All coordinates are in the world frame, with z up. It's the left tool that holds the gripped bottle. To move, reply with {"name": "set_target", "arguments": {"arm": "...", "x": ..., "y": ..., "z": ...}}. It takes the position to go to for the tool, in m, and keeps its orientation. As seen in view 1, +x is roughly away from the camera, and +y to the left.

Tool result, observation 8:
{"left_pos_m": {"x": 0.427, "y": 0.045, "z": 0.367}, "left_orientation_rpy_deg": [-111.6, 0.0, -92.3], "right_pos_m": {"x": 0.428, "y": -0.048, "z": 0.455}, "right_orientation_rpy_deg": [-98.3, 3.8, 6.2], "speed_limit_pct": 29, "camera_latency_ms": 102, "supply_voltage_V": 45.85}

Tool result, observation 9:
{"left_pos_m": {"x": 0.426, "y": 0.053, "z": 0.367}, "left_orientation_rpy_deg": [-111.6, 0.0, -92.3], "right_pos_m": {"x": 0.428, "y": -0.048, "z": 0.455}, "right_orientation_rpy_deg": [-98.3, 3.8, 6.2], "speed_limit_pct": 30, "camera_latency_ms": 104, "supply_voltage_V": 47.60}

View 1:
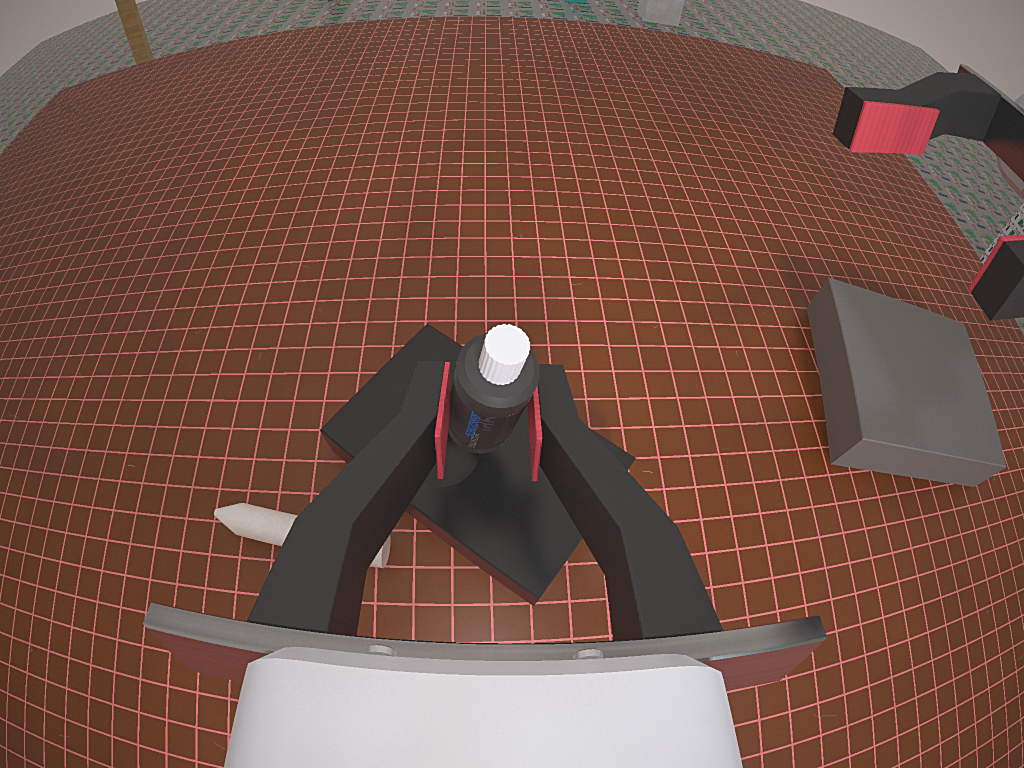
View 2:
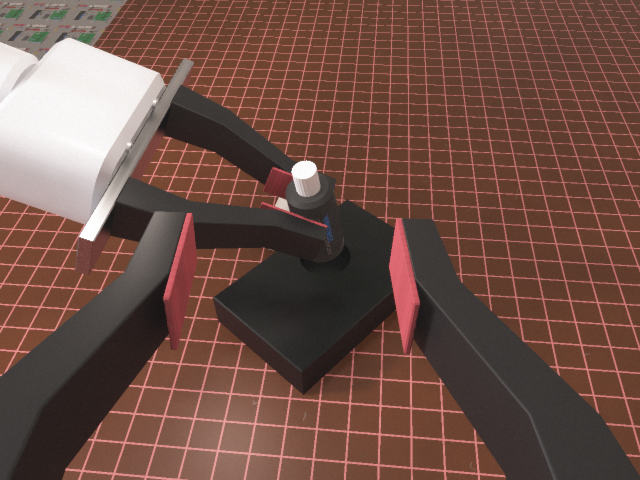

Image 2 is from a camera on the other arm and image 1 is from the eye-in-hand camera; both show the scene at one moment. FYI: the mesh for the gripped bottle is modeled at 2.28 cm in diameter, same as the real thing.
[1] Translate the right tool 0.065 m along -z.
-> {"name": "set_target", "arguments": {"arm": "right", "x": 0.428, "y": -0.048, "z": 0.390}}
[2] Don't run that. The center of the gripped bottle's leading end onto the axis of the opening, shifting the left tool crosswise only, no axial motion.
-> {"name": "set_target", "arguments": {"arm": "left", "x": 0.426, "y": 0.068, "z": 0.367}}
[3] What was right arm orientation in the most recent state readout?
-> [-98.3, 3.8, 6.2]
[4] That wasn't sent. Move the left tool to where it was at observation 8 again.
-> {"name": "set_target", "arguments": {"arm": "left", "x": 0.427, "y": 0.045, "z": 0.367}}
